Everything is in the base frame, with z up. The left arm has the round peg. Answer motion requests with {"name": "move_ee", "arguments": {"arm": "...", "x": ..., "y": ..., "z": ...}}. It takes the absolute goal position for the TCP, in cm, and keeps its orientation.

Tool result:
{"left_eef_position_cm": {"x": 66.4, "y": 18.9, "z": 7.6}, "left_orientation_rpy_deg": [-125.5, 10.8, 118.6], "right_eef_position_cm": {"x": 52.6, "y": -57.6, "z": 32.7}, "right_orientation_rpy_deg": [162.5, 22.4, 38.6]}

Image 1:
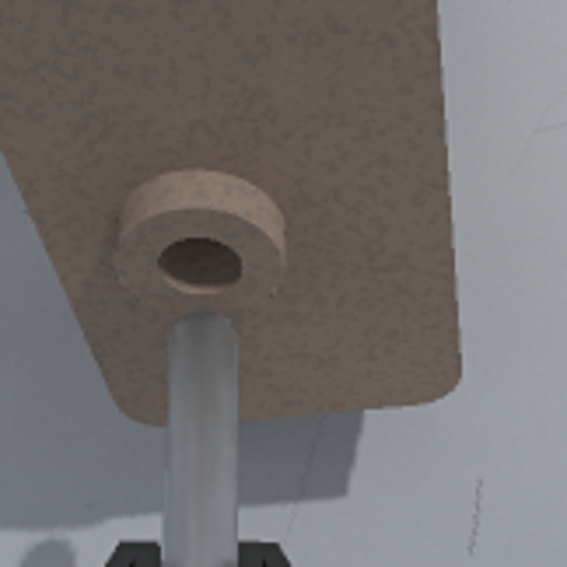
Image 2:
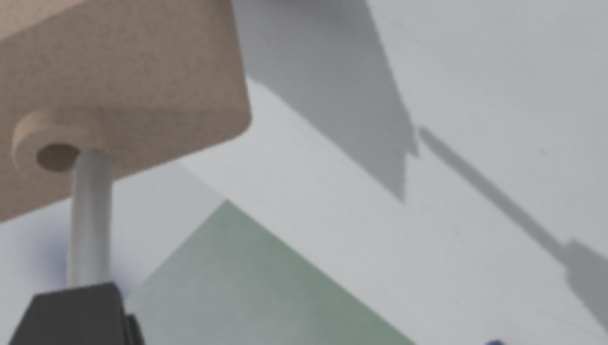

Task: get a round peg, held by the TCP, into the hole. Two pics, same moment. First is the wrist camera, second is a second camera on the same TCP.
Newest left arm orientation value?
[-125.5, 10.8, 118.6]

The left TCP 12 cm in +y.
{"name": "move_ee", "arguments": {"arm": "left", "x": 66.4, "y": 30.9, "z": 7.6}}
